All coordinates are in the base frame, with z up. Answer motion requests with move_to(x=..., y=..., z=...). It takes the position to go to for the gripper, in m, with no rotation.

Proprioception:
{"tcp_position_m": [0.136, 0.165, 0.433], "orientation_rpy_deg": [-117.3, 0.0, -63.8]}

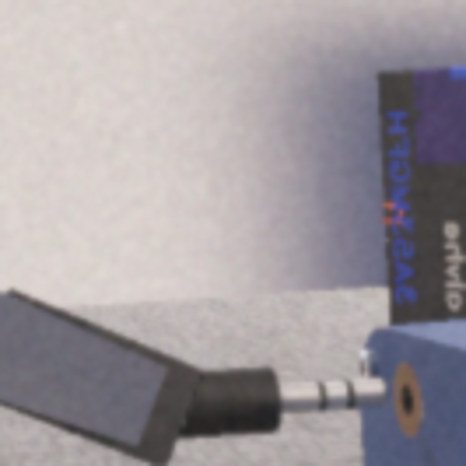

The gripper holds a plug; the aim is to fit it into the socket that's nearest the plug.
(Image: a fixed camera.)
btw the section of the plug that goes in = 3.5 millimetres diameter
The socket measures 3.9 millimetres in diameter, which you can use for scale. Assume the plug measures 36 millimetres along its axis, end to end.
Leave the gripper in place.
move_to(x=0.136, y=0.165, z=0.433)
